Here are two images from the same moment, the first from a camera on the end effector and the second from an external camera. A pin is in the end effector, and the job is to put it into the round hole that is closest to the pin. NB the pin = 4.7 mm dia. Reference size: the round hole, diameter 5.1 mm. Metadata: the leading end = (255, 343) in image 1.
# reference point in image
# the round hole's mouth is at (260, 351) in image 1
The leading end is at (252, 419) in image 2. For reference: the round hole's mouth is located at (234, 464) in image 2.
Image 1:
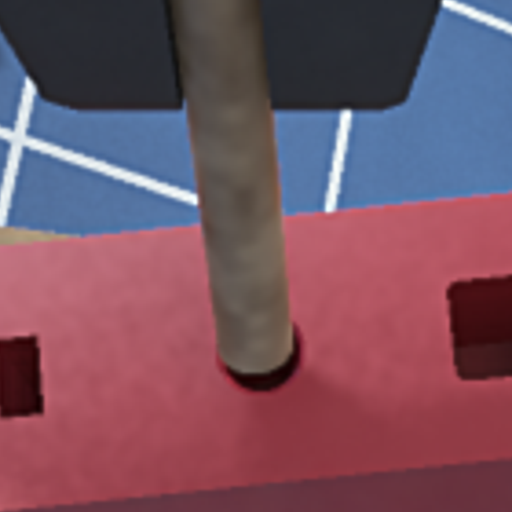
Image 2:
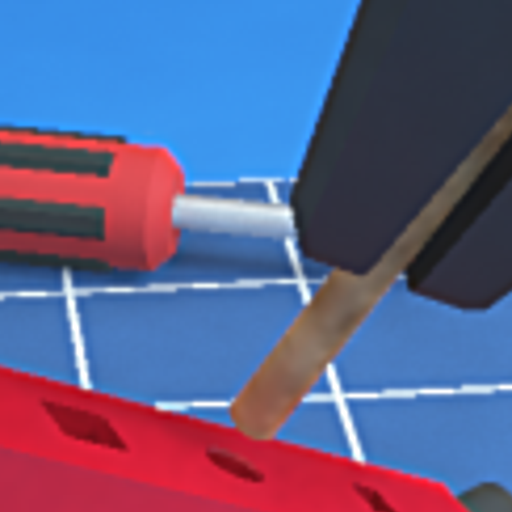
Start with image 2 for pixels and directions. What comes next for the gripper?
Tilt the pin's tail end 9° to the left and 20° further from the camera, pivoting on its leading end. Shift the pin 0.5 mm nearer to the camera. Then push it straight in.
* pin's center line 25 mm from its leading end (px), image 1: (222, 39)
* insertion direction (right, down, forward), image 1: [0.02, 0.15, 0.99]
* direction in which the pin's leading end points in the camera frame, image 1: [0.00, 0.51, 0.86]
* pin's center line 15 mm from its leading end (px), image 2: (340, 306)
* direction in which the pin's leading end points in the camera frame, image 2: [-0.51, 0.67, 0.53]
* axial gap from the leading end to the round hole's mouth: 4.2 mm
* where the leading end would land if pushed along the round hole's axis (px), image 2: (232, 460)
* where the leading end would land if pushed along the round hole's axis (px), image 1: (261, 361)

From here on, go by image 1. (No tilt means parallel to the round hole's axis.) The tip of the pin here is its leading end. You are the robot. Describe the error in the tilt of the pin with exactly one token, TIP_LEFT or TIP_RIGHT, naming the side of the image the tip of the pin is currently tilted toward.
TIP_LEFT

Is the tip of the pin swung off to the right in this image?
No.
